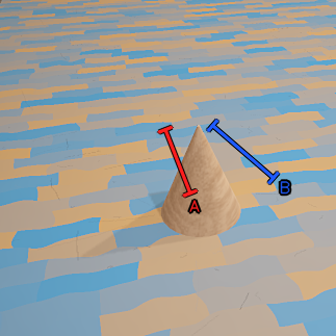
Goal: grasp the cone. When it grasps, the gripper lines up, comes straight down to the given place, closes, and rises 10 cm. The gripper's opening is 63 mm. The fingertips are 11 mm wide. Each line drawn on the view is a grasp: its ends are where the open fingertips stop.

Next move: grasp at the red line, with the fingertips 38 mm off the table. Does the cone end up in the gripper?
No.
